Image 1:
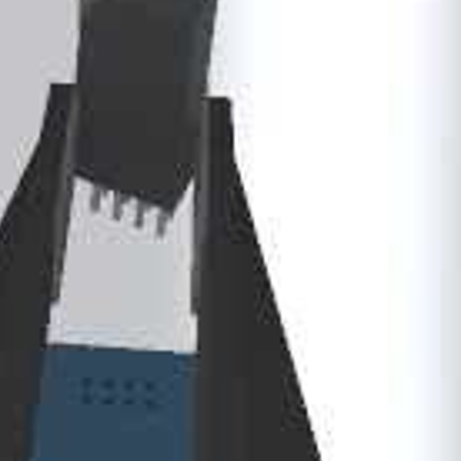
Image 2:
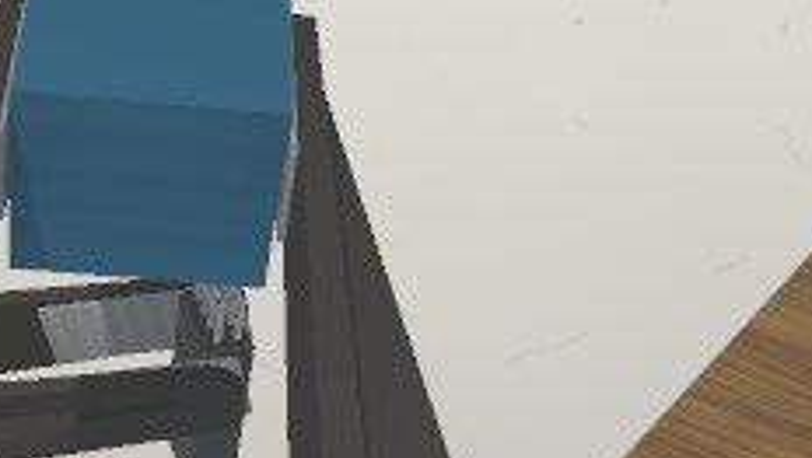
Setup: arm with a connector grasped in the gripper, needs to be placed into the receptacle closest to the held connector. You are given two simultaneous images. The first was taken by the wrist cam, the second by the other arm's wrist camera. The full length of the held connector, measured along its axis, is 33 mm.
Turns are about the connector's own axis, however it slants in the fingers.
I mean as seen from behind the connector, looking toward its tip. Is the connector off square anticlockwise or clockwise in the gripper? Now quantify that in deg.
20 degrees clockwise
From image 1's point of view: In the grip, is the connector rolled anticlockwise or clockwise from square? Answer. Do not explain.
Clockwise
